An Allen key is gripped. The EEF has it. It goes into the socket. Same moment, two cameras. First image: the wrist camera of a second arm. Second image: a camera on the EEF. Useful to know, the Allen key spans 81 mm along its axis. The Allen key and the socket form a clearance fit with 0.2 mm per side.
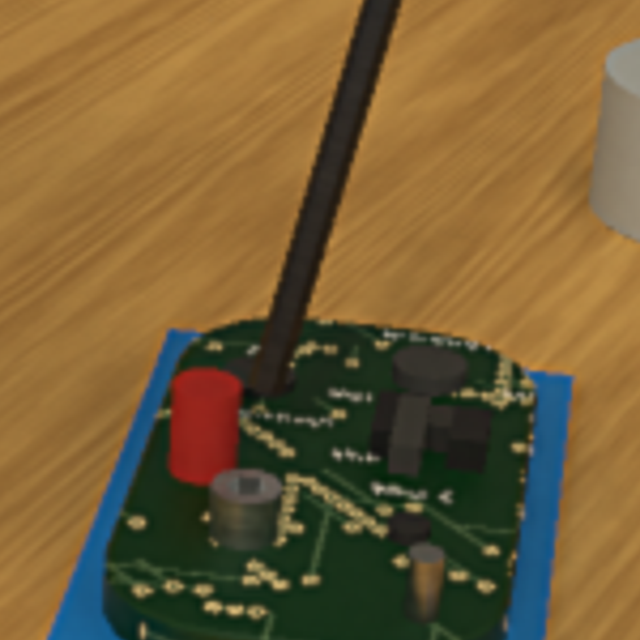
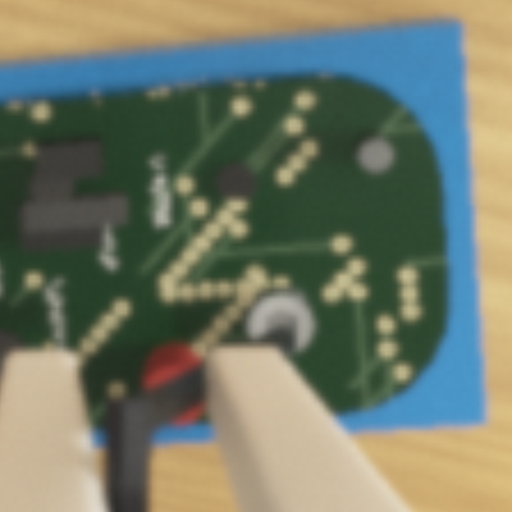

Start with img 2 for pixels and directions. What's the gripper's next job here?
Swing the Allen key's rear end 10.0 deg right and 10.4 deg down in the image, pivoting on its tip. Roll it 5.2 deg counterclockwise, as seen from its rear end. Shift the Allen key 1 mm down in the image. Then push it straight in.
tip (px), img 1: (264,389)
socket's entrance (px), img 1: (246,486)
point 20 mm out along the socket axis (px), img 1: (259,283)
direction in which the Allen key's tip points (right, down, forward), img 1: [-0.29, 0.88, 0.37]
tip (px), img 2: (282,340)
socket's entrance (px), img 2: (280,325)
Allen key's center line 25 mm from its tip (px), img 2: (247,358)
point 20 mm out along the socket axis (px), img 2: (291,378)
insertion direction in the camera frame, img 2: [0.19, -0.20, 0.96]
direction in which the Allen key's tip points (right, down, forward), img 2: [0.35, -0.01, 0.94]
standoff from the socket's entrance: 10 mm
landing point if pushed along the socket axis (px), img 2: (277,316)
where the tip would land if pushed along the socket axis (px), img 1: (258,486)
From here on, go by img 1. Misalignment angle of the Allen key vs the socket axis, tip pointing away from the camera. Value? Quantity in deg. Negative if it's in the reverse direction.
-7.4
